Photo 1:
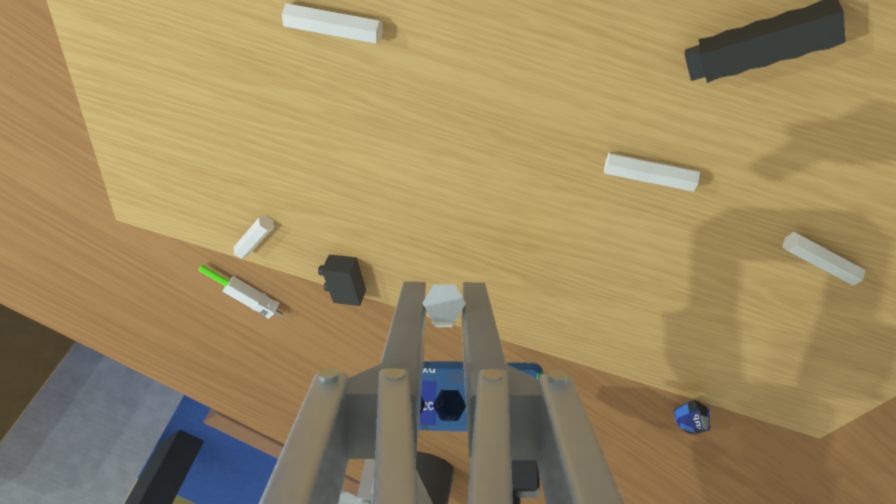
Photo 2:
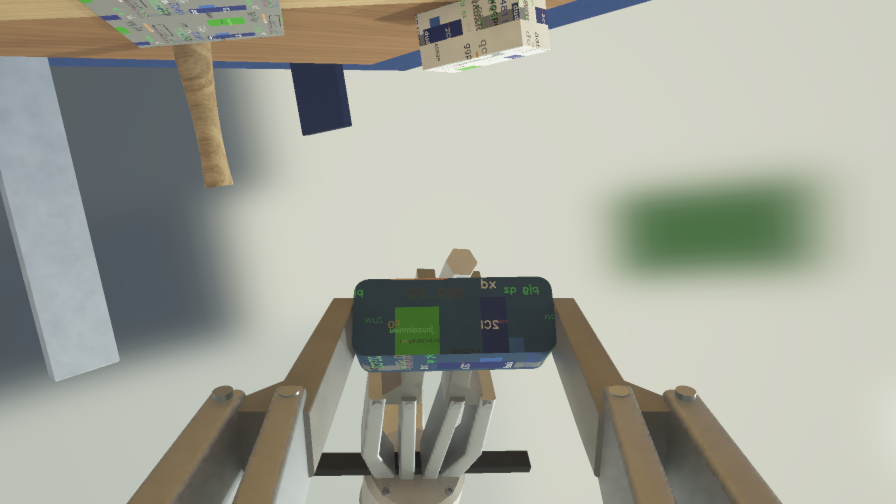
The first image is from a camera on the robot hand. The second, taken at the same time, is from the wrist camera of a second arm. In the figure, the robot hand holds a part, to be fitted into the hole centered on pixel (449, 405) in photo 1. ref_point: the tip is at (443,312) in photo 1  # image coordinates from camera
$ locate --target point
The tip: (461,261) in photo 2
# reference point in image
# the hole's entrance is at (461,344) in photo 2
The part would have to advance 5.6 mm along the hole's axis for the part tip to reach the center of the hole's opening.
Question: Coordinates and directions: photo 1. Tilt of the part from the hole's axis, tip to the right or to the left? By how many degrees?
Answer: 8.6 degrees left
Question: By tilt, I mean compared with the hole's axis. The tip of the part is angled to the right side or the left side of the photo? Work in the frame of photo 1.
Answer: It is angled to the left side.
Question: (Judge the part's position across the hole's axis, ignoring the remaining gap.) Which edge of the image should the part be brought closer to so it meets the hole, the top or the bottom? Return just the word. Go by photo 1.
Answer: bottom
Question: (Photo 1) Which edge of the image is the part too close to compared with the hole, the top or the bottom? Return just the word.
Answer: top
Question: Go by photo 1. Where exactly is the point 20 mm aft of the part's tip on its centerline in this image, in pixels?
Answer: (443,309)
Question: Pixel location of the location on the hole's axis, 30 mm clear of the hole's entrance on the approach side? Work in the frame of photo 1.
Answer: (436,413)
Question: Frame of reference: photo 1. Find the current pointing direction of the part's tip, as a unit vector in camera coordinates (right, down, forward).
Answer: [-0.02, 0.14, 0.99]
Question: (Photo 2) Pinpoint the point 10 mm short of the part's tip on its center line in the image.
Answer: (456,272)
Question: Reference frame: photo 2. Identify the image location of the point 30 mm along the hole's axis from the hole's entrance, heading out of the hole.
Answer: (457,366)
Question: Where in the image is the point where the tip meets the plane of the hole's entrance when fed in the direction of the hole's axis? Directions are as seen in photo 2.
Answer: (462,255)
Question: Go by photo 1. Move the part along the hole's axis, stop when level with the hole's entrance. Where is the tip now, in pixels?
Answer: (445,312)
